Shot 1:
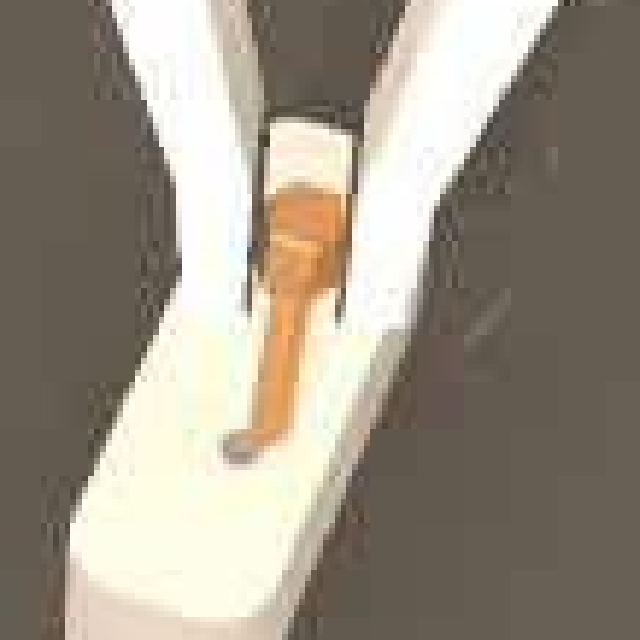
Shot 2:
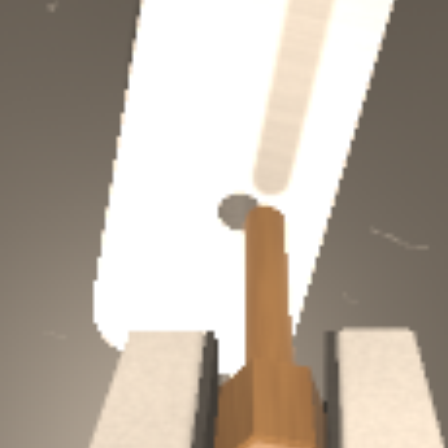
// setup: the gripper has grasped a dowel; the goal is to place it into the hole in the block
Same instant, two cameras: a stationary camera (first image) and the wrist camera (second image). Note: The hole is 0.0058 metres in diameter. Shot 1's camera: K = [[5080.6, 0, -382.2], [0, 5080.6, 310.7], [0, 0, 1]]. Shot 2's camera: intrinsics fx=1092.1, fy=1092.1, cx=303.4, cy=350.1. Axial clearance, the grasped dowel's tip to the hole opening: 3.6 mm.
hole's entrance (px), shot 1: (241, 448)
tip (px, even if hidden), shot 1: (268, 431)
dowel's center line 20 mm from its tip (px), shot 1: (282, 346)
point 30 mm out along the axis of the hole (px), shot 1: (254, 323)
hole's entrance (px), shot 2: (240, 212)
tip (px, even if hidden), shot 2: (264, 221)
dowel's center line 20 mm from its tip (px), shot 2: (267, 306)
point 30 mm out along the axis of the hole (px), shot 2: (230, 348)
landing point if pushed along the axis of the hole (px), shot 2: (265, 207)
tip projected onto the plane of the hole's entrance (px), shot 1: (266, 446)

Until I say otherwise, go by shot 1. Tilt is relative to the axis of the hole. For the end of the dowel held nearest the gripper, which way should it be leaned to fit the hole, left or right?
left

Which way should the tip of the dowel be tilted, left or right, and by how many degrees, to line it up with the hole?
Right, 1.7 degrees

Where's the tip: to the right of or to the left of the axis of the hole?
right

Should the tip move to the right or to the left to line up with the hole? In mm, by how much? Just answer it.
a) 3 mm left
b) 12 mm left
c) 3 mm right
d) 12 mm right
a

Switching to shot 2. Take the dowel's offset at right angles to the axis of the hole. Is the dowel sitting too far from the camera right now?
No

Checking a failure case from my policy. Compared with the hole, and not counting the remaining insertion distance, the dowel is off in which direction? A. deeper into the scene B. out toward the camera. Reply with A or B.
B
